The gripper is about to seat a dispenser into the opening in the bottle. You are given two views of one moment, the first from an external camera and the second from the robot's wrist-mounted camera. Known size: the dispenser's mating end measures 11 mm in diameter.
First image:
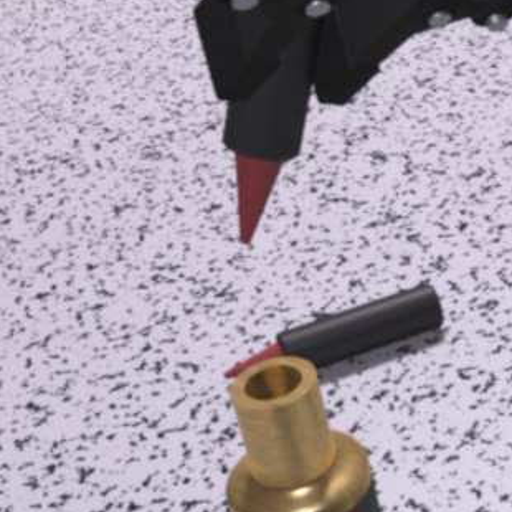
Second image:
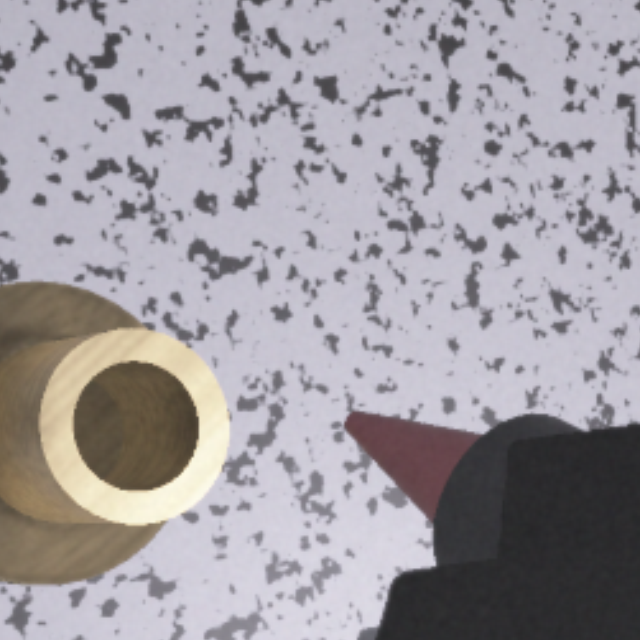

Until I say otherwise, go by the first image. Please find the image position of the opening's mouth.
[273, 382]

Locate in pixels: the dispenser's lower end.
[245, 243]

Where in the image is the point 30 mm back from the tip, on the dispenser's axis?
[267, 108]

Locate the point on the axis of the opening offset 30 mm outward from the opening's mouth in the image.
[243, 267]

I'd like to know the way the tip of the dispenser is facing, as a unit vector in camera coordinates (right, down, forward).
[-0.21, 0.95, 0.25]

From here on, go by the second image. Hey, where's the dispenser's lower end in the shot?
[354, 422]

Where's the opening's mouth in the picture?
[137, 426]

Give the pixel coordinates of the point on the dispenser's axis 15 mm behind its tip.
[462, 481]

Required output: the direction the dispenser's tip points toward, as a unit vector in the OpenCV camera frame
[-0.69, -0.37, 0.62]

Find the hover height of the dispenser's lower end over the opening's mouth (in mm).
31.5 mm

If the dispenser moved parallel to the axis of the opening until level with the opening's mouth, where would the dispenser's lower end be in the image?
[210, 432]

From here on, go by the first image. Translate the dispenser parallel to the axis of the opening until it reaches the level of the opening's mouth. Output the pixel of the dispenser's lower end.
[276, 362]

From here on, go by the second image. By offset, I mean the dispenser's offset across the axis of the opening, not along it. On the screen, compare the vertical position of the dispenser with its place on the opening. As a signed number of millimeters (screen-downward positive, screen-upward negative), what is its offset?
+1.1 mm

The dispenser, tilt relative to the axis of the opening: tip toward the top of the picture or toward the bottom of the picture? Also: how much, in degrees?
up, 22 degrees

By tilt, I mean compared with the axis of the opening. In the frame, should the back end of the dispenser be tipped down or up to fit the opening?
up

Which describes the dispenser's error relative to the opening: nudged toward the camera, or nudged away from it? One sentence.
It's nudged away from the camera.

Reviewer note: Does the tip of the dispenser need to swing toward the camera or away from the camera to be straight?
The tip needs to swing 10° away from the camera.

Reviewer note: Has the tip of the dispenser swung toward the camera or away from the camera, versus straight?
The tip has swung 10° toward the camera.

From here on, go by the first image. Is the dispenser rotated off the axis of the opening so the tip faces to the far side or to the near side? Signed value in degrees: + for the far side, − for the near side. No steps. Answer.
-8
